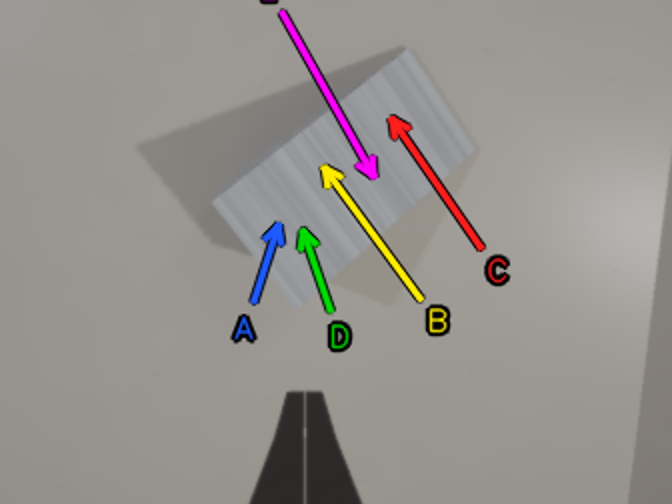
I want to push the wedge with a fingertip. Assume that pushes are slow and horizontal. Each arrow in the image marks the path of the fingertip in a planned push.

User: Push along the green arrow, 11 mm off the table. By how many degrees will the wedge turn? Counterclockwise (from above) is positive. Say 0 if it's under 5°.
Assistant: -20
